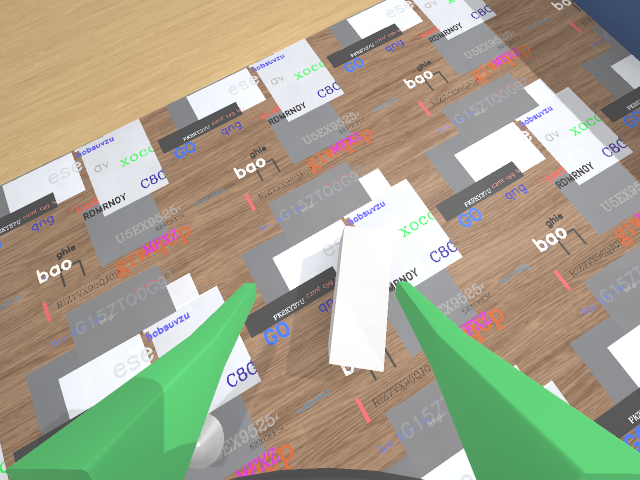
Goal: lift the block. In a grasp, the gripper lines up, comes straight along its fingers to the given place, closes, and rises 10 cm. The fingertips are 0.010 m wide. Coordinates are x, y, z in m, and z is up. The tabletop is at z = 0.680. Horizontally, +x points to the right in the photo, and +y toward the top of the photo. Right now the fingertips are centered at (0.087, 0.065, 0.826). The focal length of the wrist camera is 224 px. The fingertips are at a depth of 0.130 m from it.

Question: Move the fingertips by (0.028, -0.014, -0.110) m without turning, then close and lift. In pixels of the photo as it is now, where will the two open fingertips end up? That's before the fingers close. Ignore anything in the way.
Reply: (313, 302) and (391, 301)

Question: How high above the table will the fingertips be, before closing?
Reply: 0.036 m

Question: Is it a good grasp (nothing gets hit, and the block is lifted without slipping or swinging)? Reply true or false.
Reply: true

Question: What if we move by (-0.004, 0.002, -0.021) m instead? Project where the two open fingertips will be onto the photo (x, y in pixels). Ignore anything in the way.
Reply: (259, 285) and (379, 284)

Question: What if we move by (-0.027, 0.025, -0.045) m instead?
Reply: (241, 257) and (342, 256)
